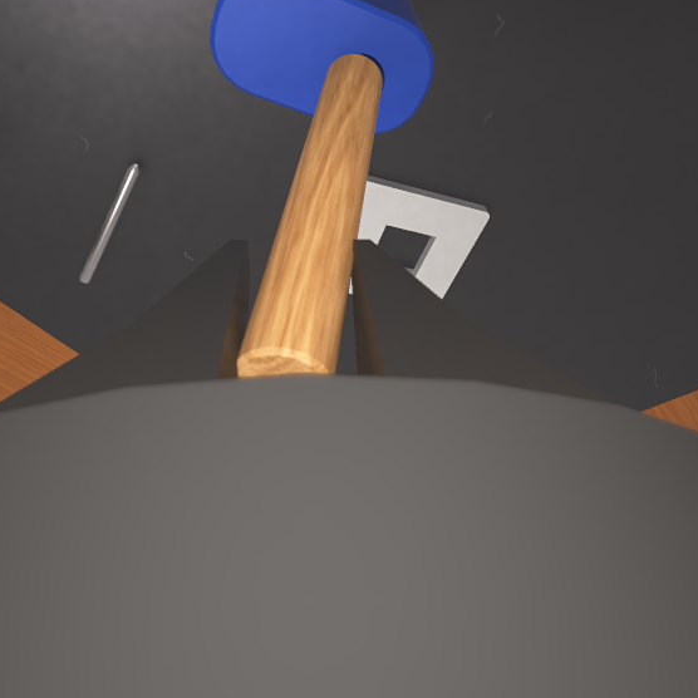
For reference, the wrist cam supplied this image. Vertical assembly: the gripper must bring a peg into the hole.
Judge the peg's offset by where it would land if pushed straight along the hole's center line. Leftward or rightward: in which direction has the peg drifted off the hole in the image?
Leftward

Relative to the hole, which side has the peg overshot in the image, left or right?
Left

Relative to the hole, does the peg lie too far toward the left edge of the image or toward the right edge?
It lies too far toward the left edge.

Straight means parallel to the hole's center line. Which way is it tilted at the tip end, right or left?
right

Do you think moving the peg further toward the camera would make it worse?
Yes
